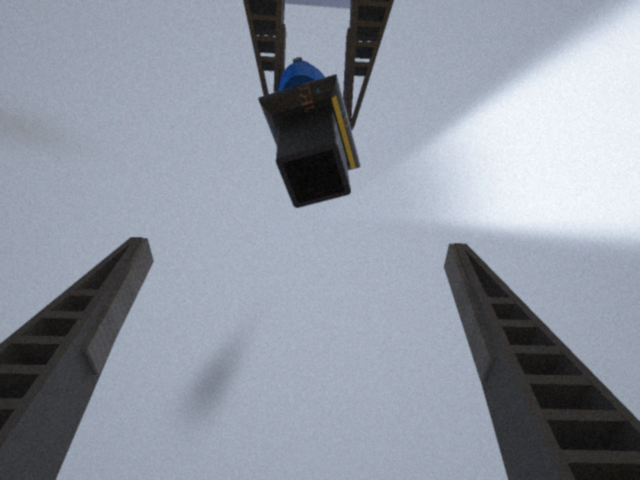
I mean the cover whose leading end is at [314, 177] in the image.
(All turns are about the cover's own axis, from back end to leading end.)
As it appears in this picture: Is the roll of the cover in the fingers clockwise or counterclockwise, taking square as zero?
Counterclockwise
